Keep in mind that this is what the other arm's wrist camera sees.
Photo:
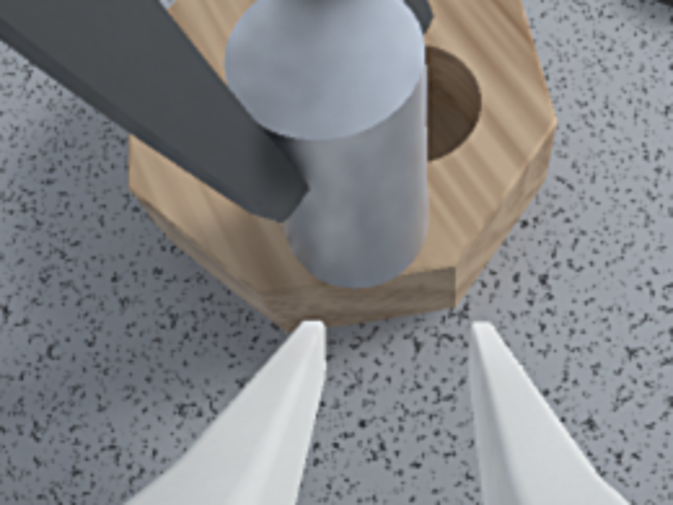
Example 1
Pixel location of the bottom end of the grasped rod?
(356, 221)

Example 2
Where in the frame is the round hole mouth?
(411, 101)

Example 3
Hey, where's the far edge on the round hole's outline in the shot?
(400, 45)

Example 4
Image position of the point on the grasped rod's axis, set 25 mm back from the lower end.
(344, 162)

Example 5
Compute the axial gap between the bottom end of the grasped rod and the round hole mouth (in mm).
6.4

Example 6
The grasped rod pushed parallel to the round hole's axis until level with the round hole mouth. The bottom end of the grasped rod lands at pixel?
(360, 232)

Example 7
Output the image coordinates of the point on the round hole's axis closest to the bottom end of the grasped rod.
(410, 86)

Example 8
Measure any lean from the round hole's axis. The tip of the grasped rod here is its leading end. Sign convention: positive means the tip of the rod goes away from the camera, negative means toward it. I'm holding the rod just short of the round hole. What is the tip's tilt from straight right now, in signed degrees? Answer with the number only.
-2

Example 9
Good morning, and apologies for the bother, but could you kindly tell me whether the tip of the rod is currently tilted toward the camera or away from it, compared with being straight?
Toward

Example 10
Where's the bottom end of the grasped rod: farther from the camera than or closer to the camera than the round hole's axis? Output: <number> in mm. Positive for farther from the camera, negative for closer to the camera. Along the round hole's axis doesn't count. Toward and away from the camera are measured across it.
-29.0

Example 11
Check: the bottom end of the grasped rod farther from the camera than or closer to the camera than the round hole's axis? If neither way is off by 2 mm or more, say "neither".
closer

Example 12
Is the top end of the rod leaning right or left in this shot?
Right.

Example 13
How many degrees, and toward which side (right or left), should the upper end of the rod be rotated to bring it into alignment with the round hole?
2° to the left
